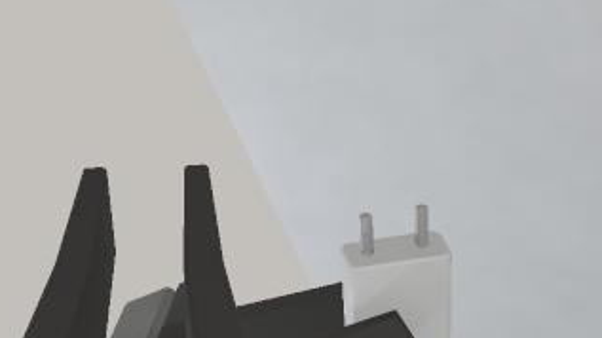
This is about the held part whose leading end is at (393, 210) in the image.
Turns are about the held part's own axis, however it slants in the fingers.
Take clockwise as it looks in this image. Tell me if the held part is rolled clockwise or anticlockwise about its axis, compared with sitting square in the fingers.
anticlockwise
